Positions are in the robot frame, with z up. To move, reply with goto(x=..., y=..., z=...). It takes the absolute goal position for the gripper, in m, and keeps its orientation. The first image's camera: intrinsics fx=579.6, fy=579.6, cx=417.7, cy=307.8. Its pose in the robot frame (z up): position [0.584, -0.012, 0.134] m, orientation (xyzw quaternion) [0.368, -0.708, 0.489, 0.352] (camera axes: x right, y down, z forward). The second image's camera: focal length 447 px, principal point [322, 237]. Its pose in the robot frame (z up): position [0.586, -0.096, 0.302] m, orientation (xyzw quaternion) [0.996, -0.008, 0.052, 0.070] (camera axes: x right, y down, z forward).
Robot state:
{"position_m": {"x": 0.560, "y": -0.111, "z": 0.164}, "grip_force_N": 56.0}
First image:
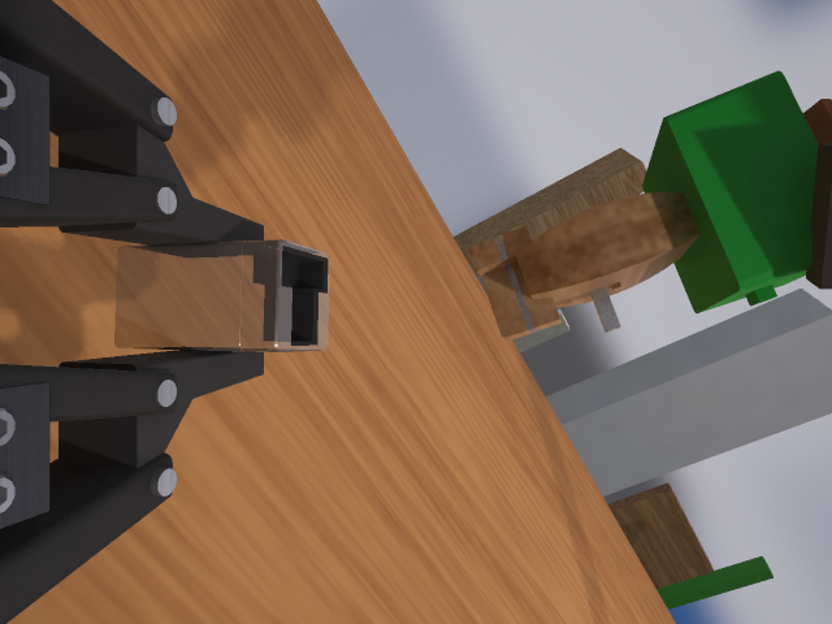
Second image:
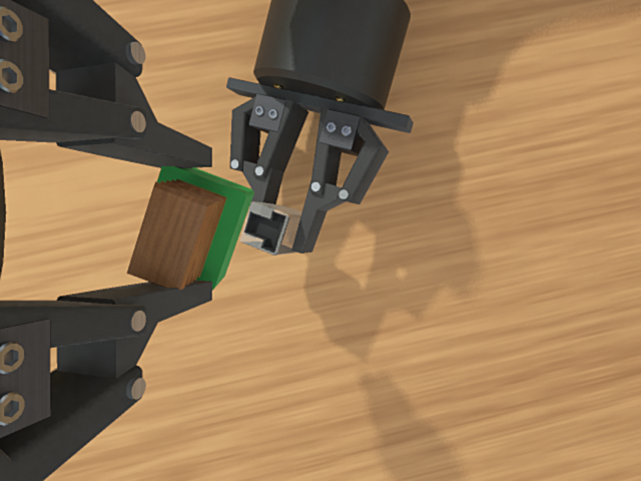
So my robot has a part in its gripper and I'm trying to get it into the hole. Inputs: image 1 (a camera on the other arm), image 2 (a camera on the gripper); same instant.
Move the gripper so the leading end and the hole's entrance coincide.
goto(x=0.575, y=-0.123, z=0.128)
